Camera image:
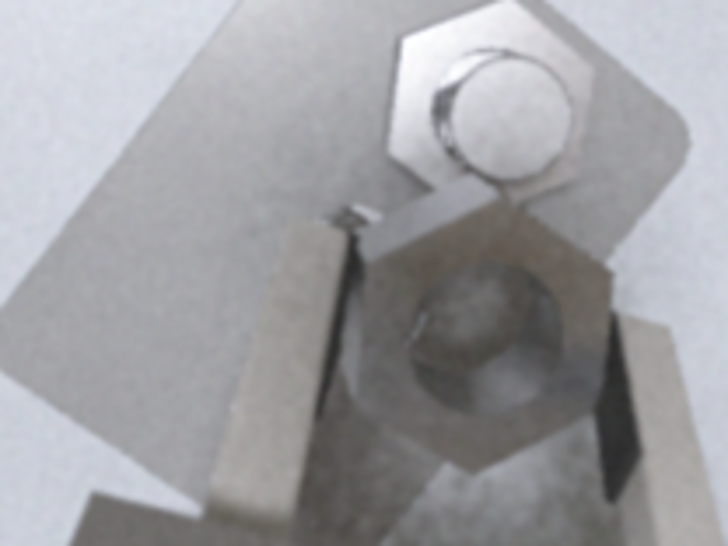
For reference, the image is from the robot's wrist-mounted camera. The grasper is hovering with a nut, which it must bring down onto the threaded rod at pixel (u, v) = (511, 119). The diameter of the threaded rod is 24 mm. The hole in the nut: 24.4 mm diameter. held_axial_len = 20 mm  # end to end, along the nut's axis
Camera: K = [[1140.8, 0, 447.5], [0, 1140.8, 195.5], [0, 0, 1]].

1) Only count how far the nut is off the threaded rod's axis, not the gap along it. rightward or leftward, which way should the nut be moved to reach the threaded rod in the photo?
rightward

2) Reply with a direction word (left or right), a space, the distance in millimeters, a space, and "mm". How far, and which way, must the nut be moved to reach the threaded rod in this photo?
right 12 mm

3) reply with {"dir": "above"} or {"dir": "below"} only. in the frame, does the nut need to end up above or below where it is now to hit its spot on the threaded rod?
{"dir": "above"}

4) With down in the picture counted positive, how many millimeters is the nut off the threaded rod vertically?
29 mm

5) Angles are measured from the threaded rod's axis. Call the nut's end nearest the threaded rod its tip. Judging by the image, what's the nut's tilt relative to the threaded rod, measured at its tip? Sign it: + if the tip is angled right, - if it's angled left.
-3.6°

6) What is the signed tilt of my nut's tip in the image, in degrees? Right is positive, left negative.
-3.6°

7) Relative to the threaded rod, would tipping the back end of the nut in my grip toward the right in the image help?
No
